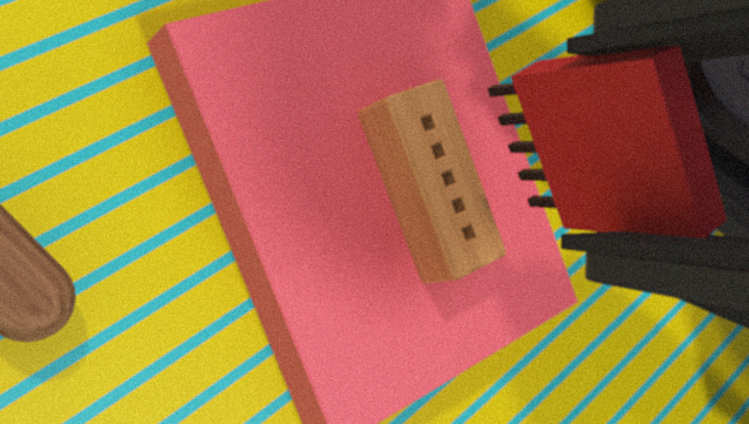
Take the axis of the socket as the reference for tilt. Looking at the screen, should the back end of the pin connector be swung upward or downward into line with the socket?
upward

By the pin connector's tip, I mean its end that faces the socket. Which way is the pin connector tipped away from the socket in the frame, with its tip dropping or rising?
rising

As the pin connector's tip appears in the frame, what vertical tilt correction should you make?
Tip tilted down

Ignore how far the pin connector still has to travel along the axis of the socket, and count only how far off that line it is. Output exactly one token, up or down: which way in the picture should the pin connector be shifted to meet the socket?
down

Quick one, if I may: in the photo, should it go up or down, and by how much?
Down, 2 mm

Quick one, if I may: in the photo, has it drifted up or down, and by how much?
Up, 2 mm

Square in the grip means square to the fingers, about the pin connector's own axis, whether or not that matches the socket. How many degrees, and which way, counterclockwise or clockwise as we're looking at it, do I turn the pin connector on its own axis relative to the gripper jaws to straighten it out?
27 degrees clockwise

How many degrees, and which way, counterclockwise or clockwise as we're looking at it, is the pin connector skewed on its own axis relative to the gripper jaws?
27 degrees counterclockwise

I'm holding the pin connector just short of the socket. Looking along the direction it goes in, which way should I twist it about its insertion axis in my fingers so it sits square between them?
Clockwise

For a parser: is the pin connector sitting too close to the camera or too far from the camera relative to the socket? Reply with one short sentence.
It is too far from the camera.

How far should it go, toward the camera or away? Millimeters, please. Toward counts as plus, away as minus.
+7 mm

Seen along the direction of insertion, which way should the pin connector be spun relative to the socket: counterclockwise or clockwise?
It should be spun clockwise.
